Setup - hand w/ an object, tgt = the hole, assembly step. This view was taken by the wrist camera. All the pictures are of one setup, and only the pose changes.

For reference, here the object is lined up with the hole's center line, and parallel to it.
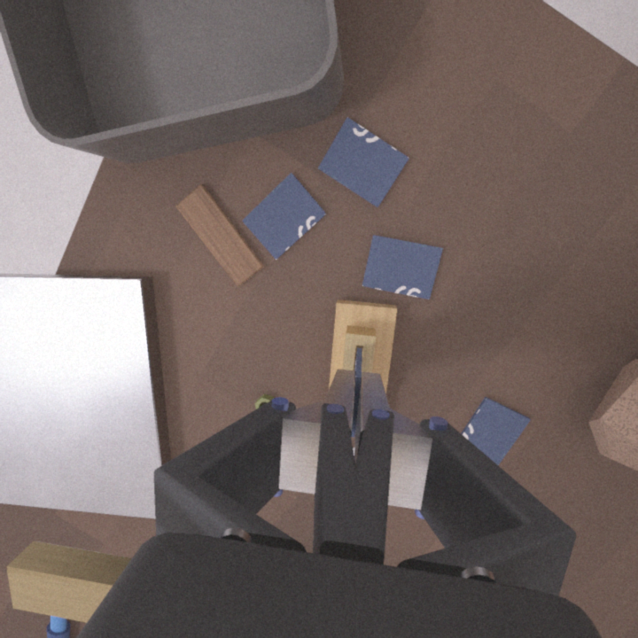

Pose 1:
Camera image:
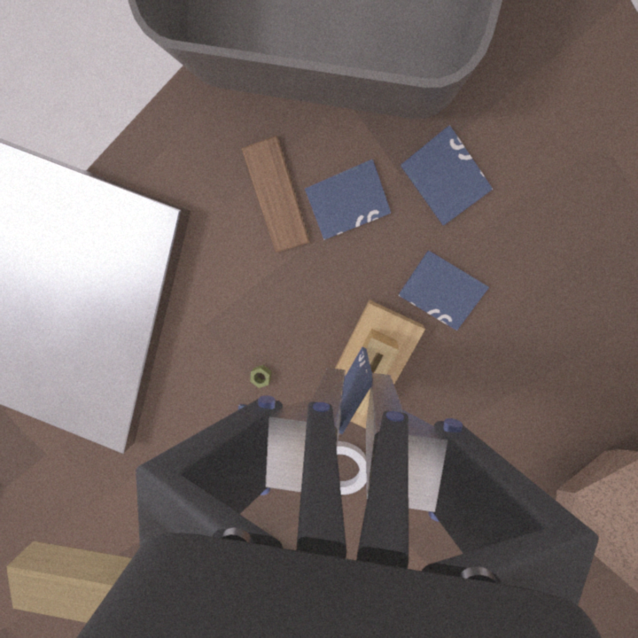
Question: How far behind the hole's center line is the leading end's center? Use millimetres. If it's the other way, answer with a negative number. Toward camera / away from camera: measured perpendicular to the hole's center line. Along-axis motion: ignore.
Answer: -3
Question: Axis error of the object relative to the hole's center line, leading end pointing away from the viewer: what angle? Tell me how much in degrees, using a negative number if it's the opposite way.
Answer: -2
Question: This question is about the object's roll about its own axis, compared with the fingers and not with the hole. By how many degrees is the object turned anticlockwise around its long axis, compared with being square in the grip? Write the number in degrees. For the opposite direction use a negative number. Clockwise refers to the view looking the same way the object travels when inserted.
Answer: -22
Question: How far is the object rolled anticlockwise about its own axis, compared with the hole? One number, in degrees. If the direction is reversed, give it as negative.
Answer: -3
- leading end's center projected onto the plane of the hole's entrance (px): [351, 369]

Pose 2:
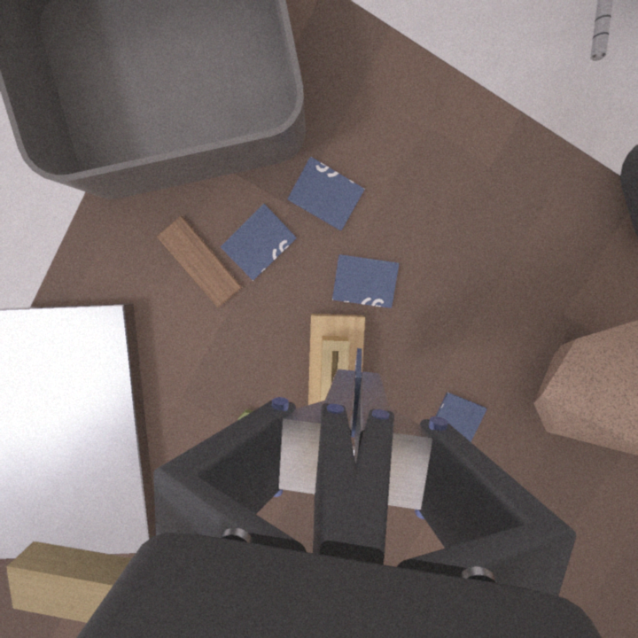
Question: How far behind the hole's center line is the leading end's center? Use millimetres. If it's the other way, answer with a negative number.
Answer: -3
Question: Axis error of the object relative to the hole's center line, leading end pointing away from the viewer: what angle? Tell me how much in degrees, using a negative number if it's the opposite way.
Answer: -4
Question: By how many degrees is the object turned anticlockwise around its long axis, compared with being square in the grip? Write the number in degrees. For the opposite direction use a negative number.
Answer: 0
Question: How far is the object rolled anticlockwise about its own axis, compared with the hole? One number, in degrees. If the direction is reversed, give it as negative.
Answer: -3
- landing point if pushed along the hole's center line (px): [352, 363]
